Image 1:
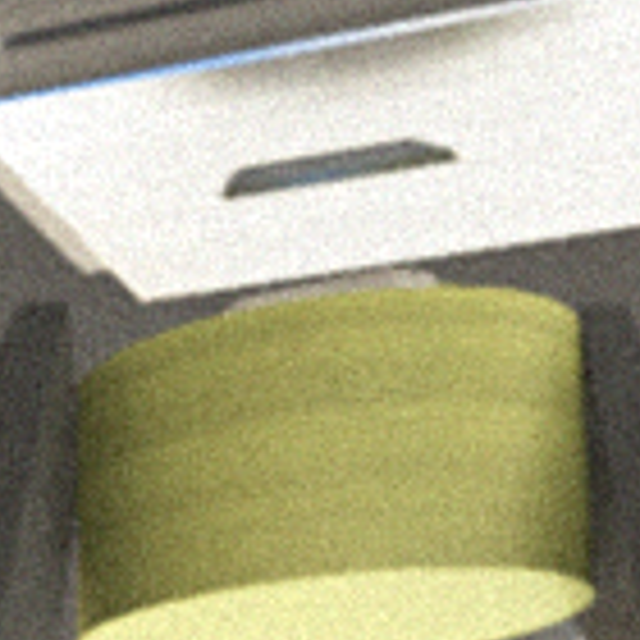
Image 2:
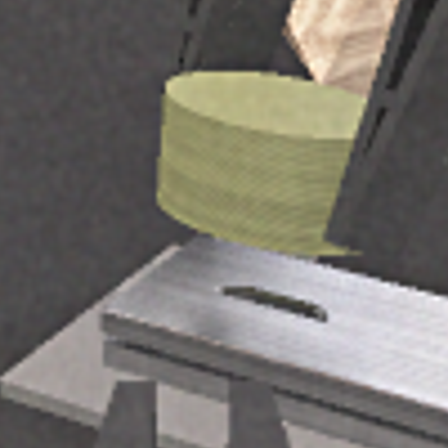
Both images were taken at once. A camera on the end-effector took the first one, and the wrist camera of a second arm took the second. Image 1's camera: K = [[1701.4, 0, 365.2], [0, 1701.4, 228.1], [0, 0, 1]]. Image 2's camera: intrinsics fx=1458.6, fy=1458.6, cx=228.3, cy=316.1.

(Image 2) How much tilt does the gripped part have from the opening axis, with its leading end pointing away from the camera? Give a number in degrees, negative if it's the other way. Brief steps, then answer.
Leading end at x=267, y=247
20 mm back along its center line: x=274, y=147
If it were straight, that would be at x=272, y=145
The difference has a component of 1.4 px closer to the camera
At about 2.24 px/mm, that's 1.4 / 2.24 = 0.6 mm
Its rear end leans asin(0.6 / 20) = 2° that way, so its leading end points farther from the camera
Answer: 2
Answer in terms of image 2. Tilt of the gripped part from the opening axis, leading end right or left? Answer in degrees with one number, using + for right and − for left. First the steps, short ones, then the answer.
Leading end at x=267, y=247
20 mm back along its center line: x=274, y=147
If it were straight, that would be at x=272, y=145
The difference has a component of 2.1 px right
At about 5.72 px/mm, that's 2.1 / 5.72 = 0.4 mm
Its rear end leans asin(0.4 / 20) = 1° that way, so its leading end points left
Answer: -1
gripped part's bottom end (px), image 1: x=317, y=291
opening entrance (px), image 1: x=332, y=167
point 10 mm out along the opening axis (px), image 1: x=332, y=270
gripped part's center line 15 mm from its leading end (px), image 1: x=323, y=460
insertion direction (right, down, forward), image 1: [-0.01, -0.88, 0.48]
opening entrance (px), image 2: x=276, y=301
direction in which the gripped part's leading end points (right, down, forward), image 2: [-0.04, 0.85, 0.52]
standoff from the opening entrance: 11.2 mm
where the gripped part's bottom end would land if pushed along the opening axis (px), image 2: x=265, y=301
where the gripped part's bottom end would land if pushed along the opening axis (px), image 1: x=318, y=176
